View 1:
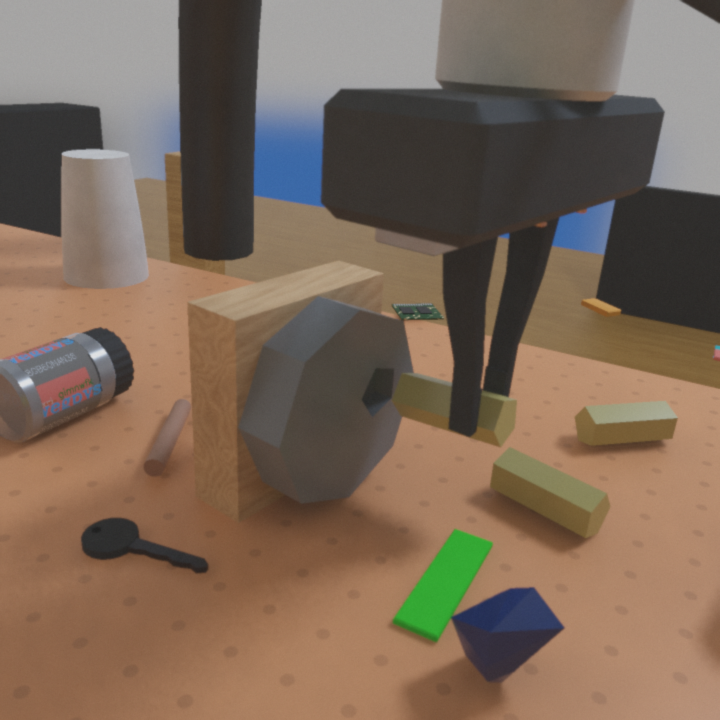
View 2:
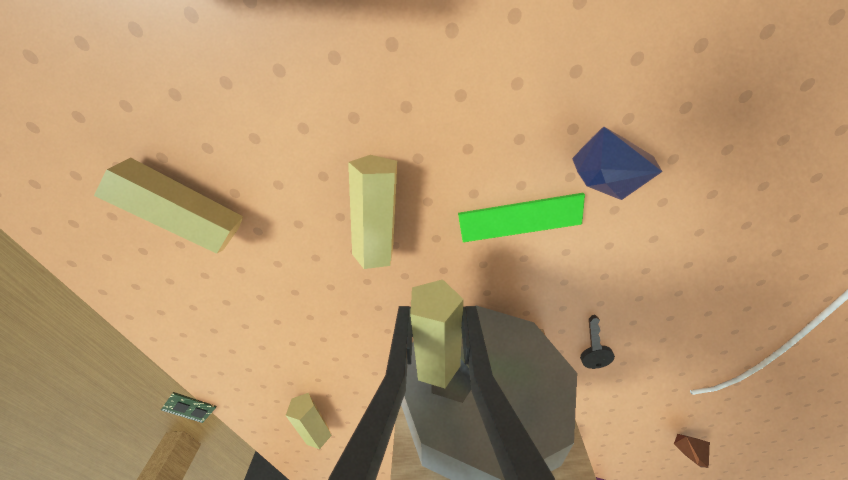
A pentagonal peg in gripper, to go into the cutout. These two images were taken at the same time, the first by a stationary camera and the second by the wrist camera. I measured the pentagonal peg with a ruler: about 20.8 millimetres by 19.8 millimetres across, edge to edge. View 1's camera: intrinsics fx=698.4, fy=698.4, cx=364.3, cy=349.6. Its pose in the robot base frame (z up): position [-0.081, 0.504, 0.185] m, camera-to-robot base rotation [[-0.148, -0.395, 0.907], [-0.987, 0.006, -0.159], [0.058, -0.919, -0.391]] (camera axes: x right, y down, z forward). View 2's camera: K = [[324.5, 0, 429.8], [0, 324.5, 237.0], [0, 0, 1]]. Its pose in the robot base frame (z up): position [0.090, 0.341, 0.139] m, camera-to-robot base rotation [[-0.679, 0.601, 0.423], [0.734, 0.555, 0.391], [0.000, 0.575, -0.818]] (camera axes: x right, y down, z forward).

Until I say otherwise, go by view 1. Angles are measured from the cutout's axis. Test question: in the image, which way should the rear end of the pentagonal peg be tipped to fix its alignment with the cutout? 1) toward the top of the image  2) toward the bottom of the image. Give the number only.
2
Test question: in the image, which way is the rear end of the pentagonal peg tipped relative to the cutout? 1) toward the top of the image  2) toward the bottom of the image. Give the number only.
1
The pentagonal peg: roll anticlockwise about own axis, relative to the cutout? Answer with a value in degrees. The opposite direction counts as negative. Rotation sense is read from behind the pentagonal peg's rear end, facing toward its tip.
0
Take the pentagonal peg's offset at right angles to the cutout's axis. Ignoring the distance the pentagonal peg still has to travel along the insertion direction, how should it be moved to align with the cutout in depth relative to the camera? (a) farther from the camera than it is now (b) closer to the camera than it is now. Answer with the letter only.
b
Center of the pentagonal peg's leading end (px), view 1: x=405, y=392
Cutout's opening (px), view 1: x=379, y=390
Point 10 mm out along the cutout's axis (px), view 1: x=397, y=397
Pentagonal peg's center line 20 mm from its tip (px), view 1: x=444, y=403
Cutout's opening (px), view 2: x=452, y=378
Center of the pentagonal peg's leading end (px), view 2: x=437, y=366
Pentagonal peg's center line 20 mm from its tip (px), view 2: x=436, y=342
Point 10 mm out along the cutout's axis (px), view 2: x=453, y=366
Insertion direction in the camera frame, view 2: [0.00, 0.82, 0.58]
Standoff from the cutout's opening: 8.9 mm
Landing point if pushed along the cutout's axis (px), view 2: x=436, y=377
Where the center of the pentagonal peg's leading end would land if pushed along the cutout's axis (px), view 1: x=389, y=386
